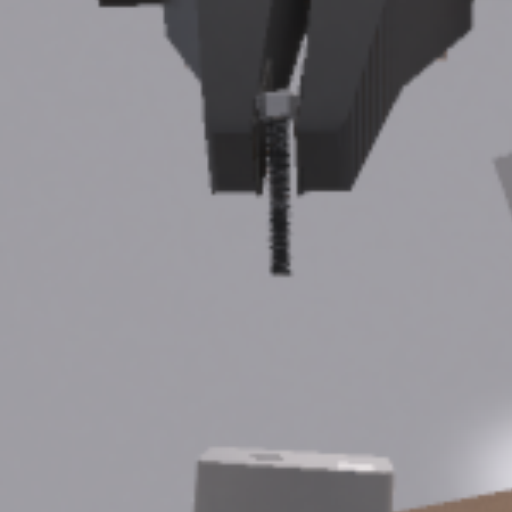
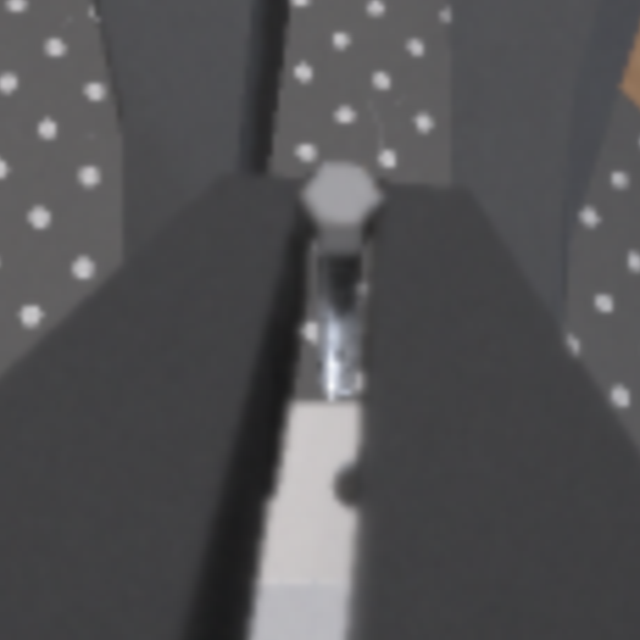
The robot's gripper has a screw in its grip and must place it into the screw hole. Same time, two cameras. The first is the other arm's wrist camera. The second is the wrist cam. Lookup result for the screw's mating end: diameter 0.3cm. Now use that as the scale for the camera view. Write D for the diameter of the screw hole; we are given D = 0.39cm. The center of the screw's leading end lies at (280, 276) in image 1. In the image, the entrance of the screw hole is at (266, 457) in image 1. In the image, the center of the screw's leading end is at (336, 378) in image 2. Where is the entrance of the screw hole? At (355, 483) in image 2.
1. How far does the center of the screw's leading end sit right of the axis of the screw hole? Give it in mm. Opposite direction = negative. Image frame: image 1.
0.2
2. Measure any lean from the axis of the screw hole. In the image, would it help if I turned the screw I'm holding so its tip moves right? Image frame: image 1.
No
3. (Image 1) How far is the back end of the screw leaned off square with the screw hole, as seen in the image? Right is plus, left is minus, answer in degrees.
-5°
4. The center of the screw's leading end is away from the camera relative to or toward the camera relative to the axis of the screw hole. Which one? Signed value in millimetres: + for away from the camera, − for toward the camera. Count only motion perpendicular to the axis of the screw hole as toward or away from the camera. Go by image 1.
1.9
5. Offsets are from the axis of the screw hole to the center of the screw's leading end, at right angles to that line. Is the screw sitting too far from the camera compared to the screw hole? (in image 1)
Yes
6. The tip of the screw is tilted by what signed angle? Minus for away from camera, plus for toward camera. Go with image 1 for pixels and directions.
-3°
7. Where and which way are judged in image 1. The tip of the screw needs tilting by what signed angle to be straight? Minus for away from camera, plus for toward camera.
+3°
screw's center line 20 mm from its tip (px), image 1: (278, 111)
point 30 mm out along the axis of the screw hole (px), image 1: (283, 197)
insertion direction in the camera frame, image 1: [-0.06, 0.99, -0.15]
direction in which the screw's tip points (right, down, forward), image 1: [0.02, 0.99, -0.10]
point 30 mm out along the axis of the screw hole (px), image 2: (330, 284)
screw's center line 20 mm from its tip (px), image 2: (341, 211)
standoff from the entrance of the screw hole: 20.8 mm
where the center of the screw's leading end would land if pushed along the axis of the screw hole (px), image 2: (353, 509)
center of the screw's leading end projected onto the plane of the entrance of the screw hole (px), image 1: (268, 455)
